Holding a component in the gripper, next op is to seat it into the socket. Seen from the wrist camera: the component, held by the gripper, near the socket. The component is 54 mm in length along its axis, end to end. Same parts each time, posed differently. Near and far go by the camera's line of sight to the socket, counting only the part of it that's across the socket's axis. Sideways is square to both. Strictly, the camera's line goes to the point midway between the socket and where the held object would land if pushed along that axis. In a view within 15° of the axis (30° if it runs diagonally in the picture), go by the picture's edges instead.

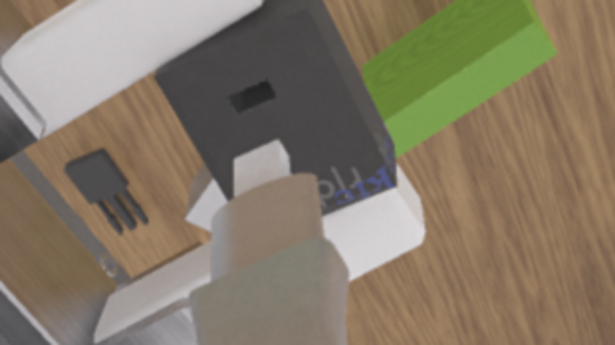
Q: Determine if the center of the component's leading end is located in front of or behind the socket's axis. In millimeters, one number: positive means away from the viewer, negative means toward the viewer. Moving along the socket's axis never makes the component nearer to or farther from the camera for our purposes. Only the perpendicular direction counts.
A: -1.5
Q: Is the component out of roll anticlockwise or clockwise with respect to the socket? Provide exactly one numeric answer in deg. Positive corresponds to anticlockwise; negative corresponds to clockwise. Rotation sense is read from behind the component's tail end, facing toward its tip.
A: 0
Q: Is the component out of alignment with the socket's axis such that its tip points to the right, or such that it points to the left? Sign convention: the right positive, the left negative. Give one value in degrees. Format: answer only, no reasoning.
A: -9
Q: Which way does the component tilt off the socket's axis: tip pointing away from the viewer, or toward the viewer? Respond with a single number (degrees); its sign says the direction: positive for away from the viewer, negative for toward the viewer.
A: -4
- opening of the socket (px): x=252, y=97

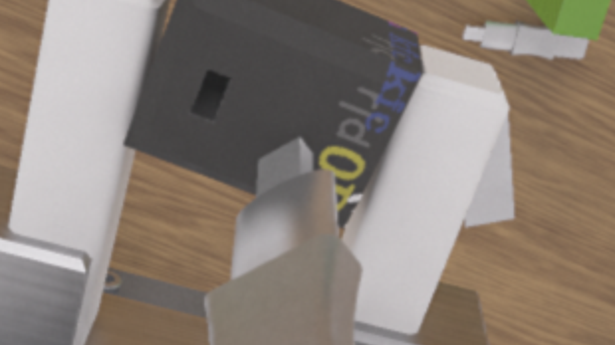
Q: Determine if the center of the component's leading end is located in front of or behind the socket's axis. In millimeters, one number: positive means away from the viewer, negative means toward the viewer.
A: 3.4
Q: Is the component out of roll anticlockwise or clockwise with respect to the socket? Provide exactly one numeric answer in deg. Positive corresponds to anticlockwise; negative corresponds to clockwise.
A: -35
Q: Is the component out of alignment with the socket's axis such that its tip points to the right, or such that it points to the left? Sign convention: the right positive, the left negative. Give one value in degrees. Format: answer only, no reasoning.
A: -5
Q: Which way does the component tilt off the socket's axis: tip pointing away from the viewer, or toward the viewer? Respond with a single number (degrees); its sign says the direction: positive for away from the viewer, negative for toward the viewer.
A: -5
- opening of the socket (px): x=210, y=96

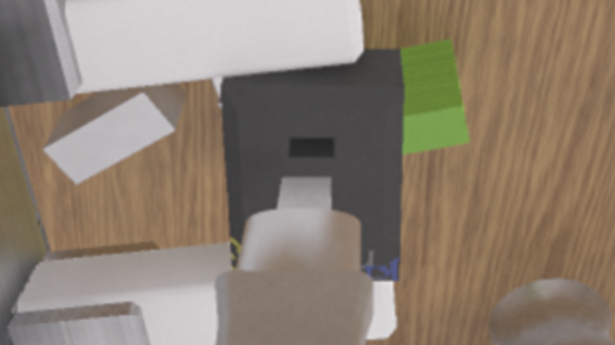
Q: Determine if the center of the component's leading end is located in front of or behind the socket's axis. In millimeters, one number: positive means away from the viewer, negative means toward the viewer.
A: 0.0
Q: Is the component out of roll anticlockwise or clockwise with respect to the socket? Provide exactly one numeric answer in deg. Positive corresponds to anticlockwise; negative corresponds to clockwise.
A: 0
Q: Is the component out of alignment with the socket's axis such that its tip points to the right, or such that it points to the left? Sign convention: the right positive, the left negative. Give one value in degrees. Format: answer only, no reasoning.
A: 0
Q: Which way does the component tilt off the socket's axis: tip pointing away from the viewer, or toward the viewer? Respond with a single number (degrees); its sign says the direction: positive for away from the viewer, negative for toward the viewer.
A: 0
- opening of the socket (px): x=311, y=148

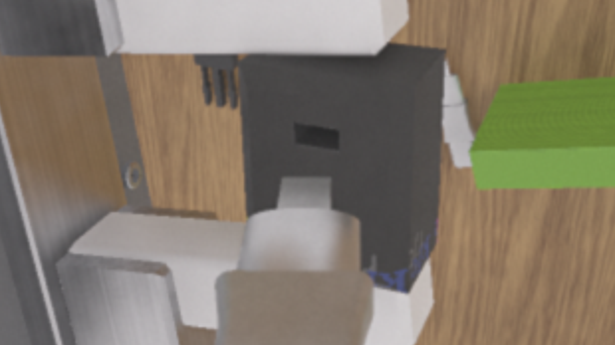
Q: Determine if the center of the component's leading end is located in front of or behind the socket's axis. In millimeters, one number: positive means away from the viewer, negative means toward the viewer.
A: 1.3
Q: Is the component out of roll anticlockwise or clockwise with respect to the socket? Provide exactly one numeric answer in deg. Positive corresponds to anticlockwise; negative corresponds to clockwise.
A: 0
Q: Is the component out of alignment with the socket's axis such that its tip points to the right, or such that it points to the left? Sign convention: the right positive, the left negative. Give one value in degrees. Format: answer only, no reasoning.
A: -16
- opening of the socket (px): x=315, y=137
